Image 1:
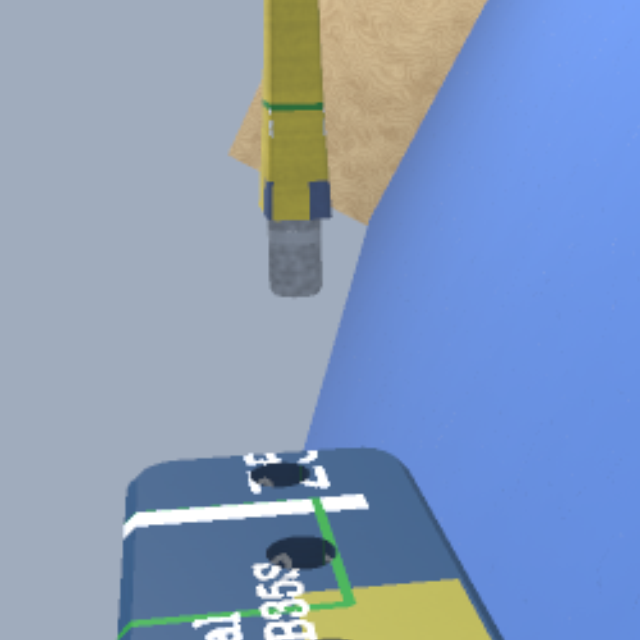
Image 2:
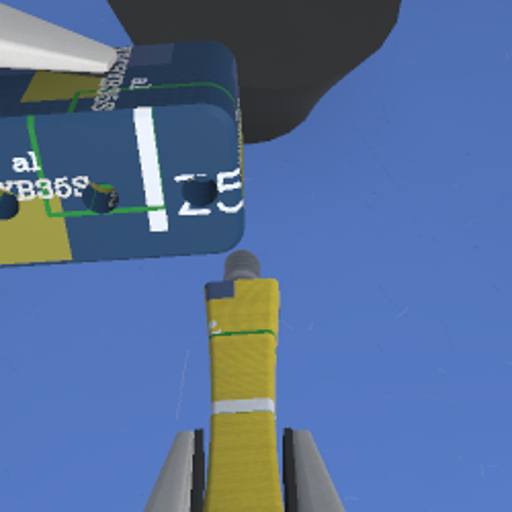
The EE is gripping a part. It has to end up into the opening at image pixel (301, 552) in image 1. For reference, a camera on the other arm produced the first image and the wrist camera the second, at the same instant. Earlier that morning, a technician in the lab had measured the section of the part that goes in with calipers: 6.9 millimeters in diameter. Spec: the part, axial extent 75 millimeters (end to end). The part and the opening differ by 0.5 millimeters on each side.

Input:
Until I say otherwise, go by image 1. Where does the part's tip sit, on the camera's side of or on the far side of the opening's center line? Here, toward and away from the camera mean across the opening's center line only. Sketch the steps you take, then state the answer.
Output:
Image 1: tip at (295, 291), opening at (301, 552)
Image 2: tip at (241, 263), opening at (100, 197)
Let g be the gap along the axis, d the offset away from image 1's camera, and s the offset to the right in image 1
s ≈ 0.2 mm
In image 1 it looks 33.6 mm out along the axis: 0.88 g + 0.47 d = 33.6
In image 2 it looks 29.3 mm across the axis (right is positive): 0.97 d + 0.26 s = 29.3
Solving: g = 22.1 mm, d = 30.2 mm
=> far side
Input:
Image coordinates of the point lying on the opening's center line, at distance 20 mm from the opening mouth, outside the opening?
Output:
(296, 381)
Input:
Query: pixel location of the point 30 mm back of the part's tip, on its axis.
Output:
(291, 56)
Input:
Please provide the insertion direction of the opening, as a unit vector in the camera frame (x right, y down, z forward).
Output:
[0.02, 0.96, 0.28]
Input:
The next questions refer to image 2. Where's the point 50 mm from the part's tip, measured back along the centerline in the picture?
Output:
(243, 471)
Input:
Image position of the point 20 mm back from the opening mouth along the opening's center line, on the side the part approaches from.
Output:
(85, 251)
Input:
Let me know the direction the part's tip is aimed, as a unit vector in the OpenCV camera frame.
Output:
[-0.01, -0.47, 0.88]
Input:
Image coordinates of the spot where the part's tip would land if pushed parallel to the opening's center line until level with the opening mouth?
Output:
(241, 203)
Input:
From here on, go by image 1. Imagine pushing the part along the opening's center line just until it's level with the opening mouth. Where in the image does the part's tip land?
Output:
(300, 447)
